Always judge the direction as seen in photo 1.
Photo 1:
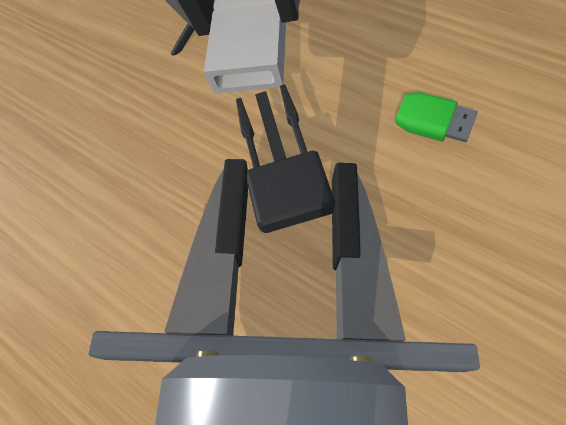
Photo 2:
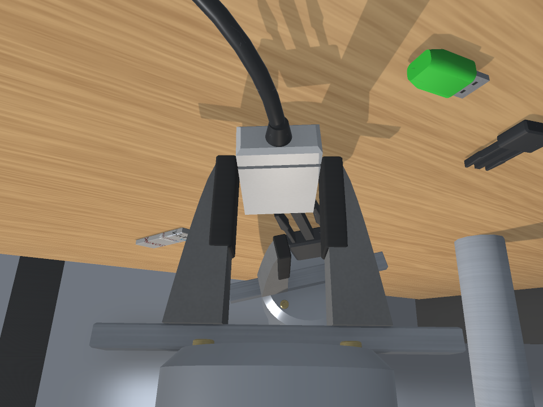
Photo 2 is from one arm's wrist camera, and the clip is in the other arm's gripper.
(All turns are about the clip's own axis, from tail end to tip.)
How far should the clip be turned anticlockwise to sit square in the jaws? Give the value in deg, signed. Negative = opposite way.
-9
